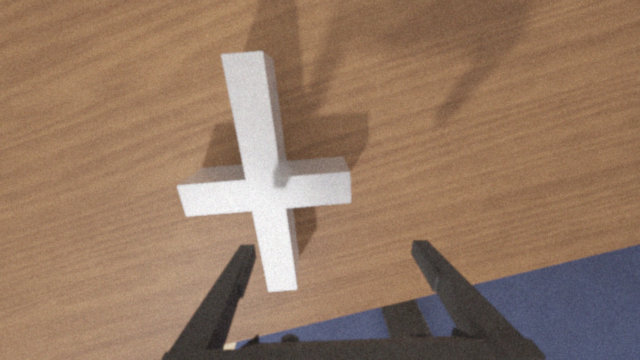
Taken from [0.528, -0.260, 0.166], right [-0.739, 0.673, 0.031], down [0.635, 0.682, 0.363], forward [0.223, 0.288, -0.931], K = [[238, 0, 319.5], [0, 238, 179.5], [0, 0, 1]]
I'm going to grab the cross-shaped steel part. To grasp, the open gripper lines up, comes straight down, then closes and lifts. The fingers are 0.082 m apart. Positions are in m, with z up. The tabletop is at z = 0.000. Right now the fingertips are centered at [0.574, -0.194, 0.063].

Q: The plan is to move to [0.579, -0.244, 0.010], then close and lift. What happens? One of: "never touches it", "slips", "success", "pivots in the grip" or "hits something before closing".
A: hits something before closing

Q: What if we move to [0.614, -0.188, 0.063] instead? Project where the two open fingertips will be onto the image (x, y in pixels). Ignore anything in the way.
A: [215, 297] and [359, 292]
